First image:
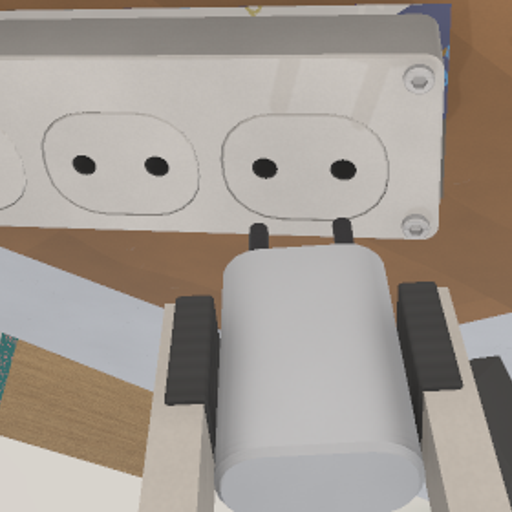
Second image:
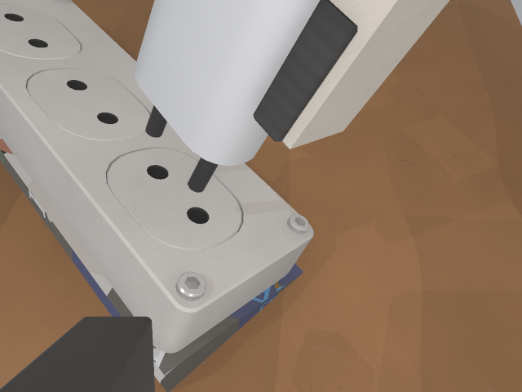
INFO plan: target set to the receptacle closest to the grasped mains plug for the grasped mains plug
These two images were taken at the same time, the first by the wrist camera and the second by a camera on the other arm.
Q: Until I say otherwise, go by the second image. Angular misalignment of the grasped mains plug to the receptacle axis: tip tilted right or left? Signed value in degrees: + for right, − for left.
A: -5.8
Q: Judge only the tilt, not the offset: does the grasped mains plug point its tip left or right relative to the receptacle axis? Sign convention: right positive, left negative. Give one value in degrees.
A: -5.8
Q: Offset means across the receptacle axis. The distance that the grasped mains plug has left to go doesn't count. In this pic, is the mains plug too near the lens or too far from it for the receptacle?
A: Too near
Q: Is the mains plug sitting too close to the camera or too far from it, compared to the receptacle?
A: Too close
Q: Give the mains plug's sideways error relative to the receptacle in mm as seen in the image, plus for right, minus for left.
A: -3.5 mm
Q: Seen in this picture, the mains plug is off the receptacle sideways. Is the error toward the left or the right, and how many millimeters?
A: Toward the left, 3.5 mm
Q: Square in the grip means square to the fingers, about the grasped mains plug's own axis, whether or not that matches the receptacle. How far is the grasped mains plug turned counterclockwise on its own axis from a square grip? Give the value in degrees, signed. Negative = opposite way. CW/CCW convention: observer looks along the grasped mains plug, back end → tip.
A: 0.0
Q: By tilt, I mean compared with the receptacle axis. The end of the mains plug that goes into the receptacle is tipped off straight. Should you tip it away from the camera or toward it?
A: toward
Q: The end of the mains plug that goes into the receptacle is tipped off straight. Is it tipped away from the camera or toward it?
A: away
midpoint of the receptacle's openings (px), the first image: [303, 169]
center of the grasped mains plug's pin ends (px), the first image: [300, 225]
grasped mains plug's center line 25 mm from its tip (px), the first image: [306, 310]
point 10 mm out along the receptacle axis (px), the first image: [300, 196]
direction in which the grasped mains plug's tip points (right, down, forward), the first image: [0.00, -0.50, 0.87]
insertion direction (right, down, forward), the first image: [0.14, -0.50, 0.85]
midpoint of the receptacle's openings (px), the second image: [177, 193]
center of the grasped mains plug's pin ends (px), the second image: [173, 159]
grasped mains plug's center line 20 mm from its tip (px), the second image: [201, 97]
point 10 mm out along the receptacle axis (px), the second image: [186, 166]
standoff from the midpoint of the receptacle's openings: 14.1 mm
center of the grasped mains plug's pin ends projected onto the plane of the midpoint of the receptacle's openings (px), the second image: [162, 198]
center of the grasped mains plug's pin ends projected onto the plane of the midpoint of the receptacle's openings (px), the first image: [305, 186]
